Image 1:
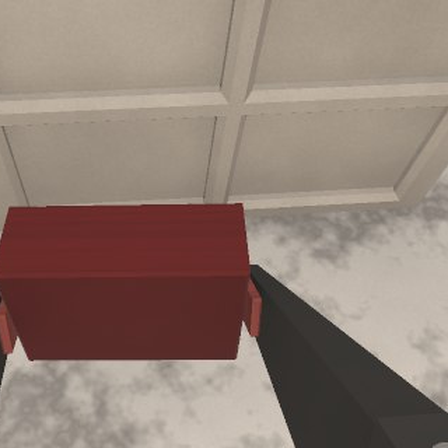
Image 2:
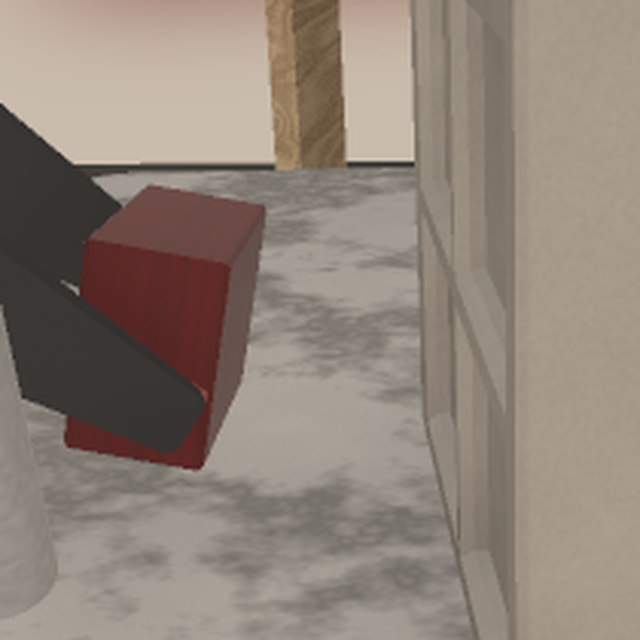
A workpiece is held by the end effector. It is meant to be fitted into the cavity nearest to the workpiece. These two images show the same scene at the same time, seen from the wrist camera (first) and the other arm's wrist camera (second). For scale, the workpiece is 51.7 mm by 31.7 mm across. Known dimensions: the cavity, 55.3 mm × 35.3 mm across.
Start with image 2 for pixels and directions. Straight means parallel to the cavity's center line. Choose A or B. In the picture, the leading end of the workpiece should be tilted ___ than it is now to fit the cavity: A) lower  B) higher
B
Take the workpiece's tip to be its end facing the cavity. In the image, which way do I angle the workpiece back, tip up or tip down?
Tip up
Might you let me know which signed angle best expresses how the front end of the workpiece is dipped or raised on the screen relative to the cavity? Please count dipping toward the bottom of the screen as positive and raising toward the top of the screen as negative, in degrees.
+13°
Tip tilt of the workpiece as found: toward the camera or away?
As found, the tip is tilted 2° toward the camera.
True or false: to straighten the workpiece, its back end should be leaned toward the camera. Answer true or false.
true
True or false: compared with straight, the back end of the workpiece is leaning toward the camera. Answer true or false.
false
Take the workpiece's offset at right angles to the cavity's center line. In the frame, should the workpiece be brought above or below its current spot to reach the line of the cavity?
Below
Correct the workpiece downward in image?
Yes
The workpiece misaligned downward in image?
No
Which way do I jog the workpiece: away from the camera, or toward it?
away
